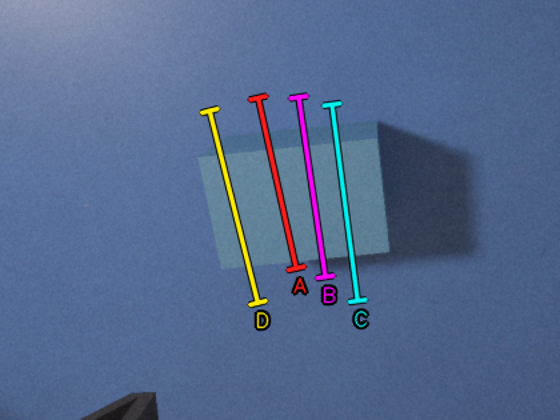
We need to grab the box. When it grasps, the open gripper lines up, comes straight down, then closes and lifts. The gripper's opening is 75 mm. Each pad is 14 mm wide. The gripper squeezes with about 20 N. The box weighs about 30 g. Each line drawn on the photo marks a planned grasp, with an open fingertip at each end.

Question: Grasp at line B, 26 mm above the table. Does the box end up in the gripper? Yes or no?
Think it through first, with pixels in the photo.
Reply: Open fingertips: (298, 97) and (325, 276)
Way in: clear.
The fingers overlap it by 16 mm from their tips.
Width at the pads: 43 mm
Once gripped, the pads press on it head-on.
Weight: about 30 g
Center of mass: (303, 190), 5 mm horizontally from the middle of where it's gripped
The pads can hold that.
Answer: Yes
